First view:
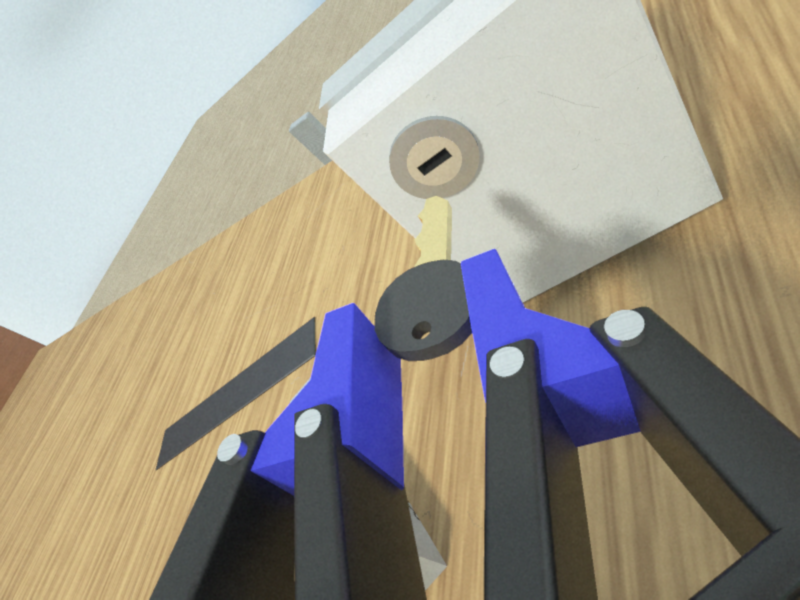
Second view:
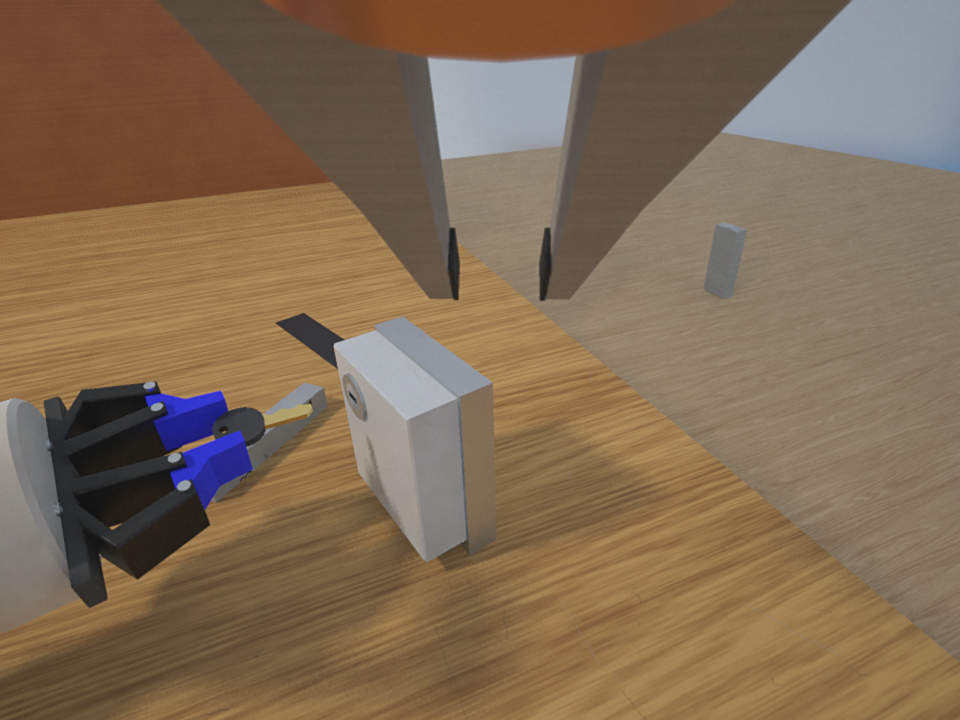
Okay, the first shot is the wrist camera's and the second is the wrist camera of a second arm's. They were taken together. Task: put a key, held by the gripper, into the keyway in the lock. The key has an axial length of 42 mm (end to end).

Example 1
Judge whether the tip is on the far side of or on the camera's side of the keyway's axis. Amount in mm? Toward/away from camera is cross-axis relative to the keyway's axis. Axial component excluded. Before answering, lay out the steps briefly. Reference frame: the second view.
The second view: tip at (311, 407), keyway at (352, 397)
The first view: tip at (433, 201), keyway at (434, 161)
Let g be the gap along the axis, d the offset away from the second view's camera, and s the offset downward in the second view
s ≈ -2.4 mm
In the second view it looks 19.1 mm out along the axis: 0.97 g + 0.26 d = 19.1
In the first view it looks 8.7 mm out along the axis: 0.53 g + 0.76 d + 0.37 s = 8.7
Solving: g = 20.1 mm, d = -1.4 mm
Final answer: 1.4 mm to the camera's side
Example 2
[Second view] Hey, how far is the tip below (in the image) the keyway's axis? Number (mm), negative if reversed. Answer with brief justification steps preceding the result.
Tip at (311, 407), keyway at (352, 397)
Gap along the axis ≈ 20.1 mm
Pushed straight in, it lands at (351, 392)
Its miss has a component of 4.9 px up in the image
Scale that way ≈ 2.06 px/mm
Offset = 4.9 / 2.06 = 2.4 mm
Final answer: -2.4
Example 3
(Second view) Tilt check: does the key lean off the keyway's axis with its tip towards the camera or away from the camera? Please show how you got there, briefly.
If it were straight, the key would be seen about 79° from end-on
It's seen about 85° from end-on
Its rear end leans 85 - 79 = 6° away from the camera, so its tip points towards the camera
Final answer: towards
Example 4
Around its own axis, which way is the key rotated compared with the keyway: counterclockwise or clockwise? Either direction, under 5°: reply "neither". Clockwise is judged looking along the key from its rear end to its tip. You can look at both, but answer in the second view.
clockwise
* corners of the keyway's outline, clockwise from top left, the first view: (416, 167), (444, 147), (452, 156), (424, 176)
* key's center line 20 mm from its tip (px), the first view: (429, 264)
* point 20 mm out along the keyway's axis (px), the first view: (440, 208)
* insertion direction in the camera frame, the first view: [-0.04, -0.74, 0.68]
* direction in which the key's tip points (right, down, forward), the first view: [0.07, -0.78, 0.62]
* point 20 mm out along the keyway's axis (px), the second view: (313, 412)
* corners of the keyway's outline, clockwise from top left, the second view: (348, 390), (356, 398), (357, 404), (349, 395)
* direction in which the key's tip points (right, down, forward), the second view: [0.88, -0.25, 0.39]
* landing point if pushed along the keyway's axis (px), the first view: (427, 155)
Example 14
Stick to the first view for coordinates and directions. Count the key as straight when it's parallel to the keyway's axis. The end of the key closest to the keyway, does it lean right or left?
It leans right.
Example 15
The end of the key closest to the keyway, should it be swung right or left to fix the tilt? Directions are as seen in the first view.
It should be swung left.
